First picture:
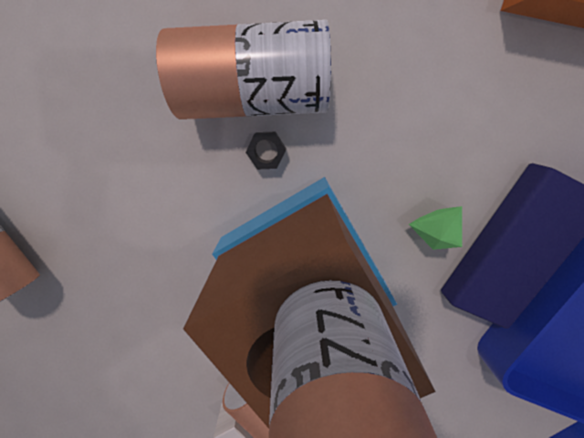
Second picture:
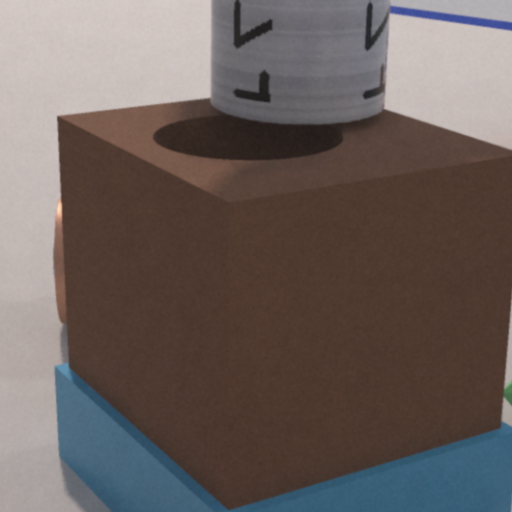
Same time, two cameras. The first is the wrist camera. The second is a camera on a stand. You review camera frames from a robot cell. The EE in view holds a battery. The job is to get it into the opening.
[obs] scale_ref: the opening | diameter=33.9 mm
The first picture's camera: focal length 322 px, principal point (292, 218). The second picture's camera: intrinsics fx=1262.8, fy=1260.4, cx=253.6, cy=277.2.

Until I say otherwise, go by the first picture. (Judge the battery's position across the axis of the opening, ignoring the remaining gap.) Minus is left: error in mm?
10.7 mm
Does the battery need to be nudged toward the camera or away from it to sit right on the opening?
Away from it
